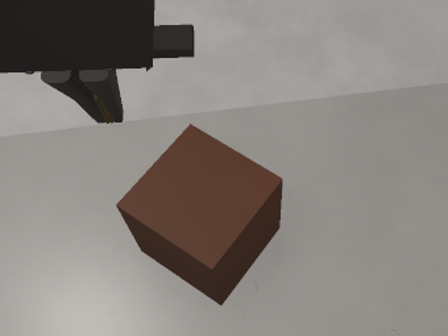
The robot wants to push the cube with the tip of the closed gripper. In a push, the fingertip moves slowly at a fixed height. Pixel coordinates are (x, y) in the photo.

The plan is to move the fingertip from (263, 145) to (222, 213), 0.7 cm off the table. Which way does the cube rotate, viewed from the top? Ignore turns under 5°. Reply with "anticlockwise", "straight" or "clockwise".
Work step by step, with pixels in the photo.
In the photo, it goes mostly down.
The center of mass is at (206, 217). Projected to the push's height, it's at (210, 234).
The push's line passes through the center of mass.
Pushing down, through the center of mass, slides it with almost no turn.
Answer: straight
